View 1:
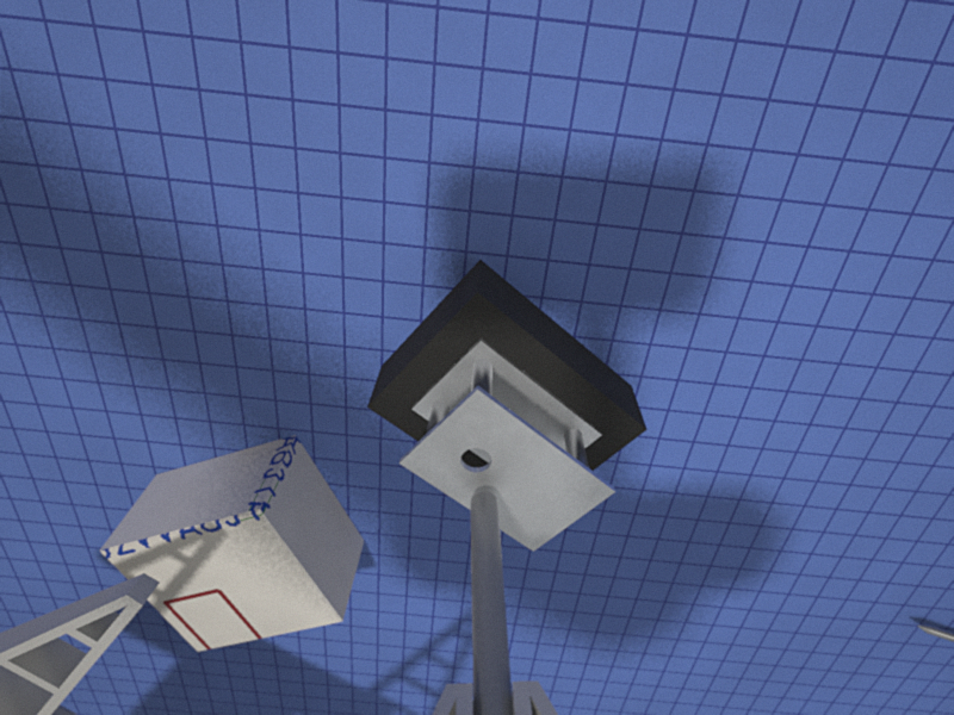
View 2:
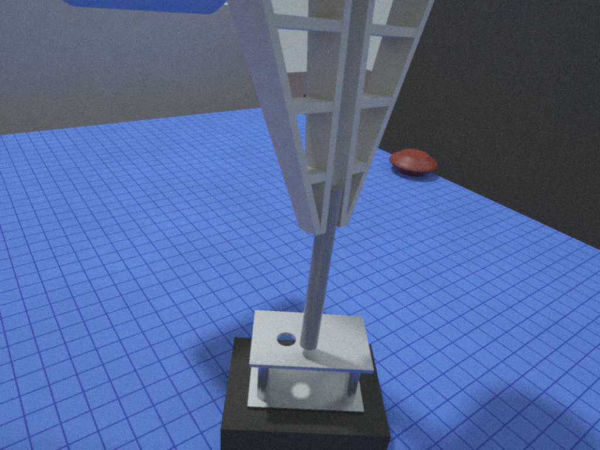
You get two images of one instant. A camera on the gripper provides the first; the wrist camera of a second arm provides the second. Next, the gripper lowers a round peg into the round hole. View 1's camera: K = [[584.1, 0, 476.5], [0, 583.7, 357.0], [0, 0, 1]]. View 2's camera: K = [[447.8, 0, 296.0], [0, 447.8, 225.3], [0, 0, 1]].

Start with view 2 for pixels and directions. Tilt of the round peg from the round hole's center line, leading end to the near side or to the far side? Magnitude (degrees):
near side, 4°

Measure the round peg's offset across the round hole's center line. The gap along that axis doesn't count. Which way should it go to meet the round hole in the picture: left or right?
Left

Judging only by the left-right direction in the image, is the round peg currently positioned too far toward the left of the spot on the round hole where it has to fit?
No

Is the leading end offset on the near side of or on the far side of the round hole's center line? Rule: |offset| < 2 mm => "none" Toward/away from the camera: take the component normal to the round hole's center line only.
near side

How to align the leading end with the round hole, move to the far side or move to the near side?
far side

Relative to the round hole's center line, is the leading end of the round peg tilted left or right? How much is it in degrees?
left, 1°

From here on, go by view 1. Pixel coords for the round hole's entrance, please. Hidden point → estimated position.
(475, 460)

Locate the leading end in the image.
(484, 502)

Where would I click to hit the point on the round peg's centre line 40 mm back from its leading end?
(490, 657)

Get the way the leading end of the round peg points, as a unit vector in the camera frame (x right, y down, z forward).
[-0.02, -0.48, 0.88]

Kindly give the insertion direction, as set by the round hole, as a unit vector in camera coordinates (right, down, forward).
[0.04, -0.51, 0.86]

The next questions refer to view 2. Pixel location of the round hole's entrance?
(286, 339)

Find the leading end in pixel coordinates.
(308, 344)

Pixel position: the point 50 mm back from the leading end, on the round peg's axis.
(326, 220)

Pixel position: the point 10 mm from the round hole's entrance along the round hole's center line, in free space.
(288, 318)

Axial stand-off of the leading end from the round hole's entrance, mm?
3.8 mm

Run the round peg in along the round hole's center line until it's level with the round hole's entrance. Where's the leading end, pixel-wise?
(307, 351)

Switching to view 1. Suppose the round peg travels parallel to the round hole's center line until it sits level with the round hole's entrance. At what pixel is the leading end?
(484, 490)

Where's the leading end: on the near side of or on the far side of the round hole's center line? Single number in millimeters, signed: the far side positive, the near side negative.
9.5

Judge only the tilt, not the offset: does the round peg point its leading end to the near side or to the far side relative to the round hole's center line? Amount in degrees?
far side, 2°
